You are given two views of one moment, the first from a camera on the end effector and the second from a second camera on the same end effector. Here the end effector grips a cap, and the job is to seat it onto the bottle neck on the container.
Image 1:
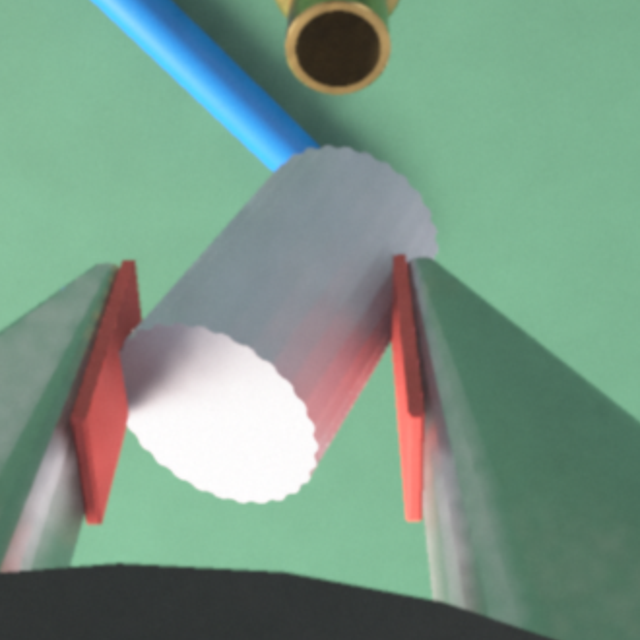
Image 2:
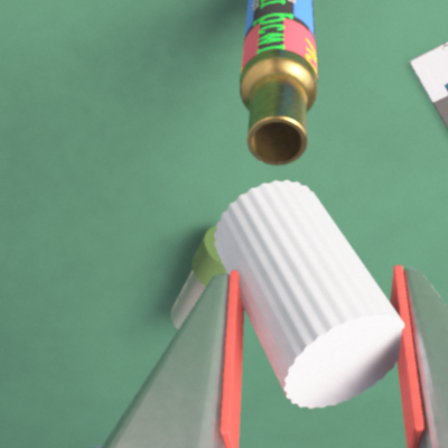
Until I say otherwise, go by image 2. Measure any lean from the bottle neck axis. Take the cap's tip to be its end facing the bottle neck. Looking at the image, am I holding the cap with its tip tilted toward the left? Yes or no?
Yes

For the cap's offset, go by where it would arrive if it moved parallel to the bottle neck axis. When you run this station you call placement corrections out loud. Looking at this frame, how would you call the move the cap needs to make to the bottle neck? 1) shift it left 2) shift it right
2

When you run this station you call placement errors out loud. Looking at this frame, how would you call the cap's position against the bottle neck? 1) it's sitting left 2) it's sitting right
1

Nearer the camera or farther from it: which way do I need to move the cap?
Farther from it.

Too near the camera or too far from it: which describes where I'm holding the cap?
Too near the camera.

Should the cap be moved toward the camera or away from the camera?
away from the camera
